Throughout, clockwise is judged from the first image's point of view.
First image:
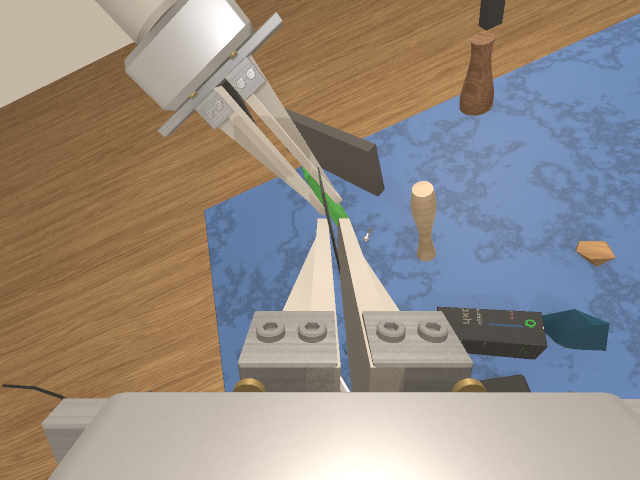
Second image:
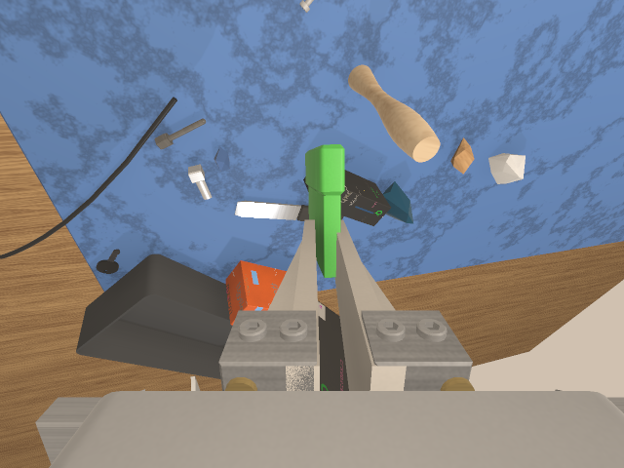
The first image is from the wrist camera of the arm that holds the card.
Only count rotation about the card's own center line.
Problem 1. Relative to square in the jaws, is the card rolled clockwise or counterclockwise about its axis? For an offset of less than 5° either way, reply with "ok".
Counterclockwise
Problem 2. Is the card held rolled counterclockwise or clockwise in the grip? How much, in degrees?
13° counterclockwise
